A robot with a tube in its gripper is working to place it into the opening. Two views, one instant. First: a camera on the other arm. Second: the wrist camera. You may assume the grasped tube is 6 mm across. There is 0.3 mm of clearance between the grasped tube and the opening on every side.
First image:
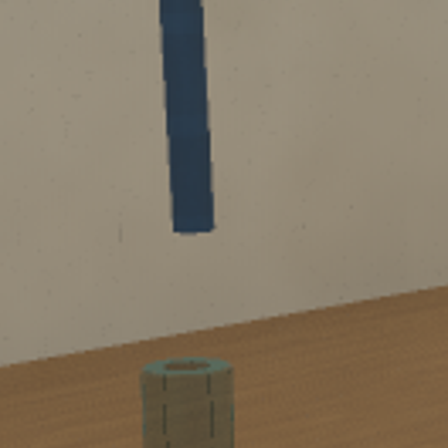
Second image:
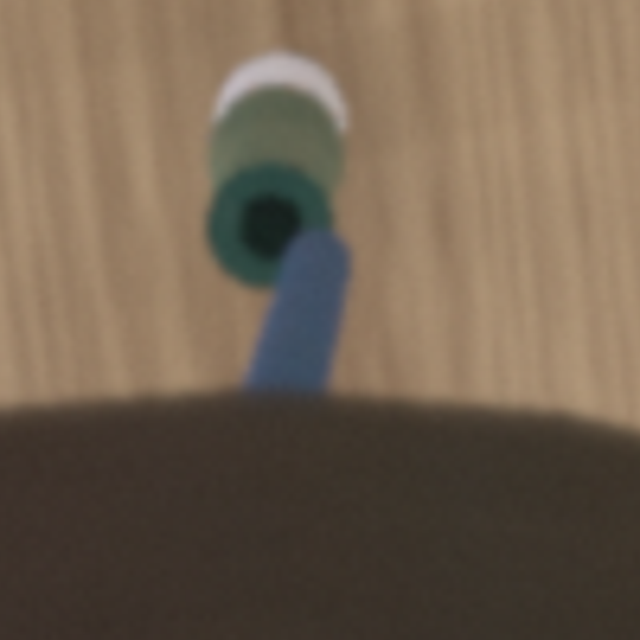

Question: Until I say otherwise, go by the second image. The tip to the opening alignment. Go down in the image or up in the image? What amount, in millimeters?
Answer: 0 mm
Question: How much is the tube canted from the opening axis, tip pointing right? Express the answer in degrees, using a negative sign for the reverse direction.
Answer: 3
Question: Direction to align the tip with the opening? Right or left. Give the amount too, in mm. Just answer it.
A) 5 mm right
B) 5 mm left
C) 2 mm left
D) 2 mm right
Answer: B
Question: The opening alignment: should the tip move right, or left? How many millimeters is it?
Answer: Left, 5 mm
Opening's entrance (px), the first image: (186, 365)
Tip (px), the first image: (193, 230)
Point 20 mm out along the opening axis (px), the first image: (180, 227)
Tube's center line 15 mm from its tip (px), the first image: (187, 126)
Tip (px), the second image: (320, 261)
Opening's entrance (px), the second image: (270, 227)
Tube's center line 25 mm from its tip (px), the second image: (305, 313)
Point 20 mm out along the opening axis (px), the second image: (267, 262)
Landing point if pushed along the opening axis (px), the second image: (319, 228)
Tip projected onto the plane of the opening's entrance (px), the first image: (198, 359)
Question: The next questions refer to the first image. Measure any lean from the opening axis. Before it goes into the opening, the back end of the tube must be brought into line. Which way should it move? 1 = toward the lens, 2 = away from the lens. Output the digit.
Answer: 2
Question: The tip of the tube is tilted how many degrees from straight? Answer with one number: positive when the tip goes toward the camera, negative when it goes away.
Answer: -3°
